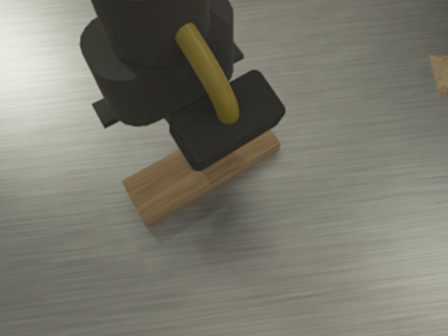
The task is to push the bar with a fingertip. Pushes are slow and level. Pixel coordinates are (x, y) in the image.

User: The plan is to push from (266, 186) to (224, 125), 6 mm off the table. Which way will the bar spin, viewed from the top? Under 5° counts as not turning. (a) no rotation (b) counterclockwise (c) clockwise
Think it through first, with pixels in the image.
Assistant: In the image, it goes mostly up.
The center of mass is at (203, 165).
The push's line passes right of the center of mass.
Pushing up, right of the center of mass, turns it counterclockwise.
Answer: b
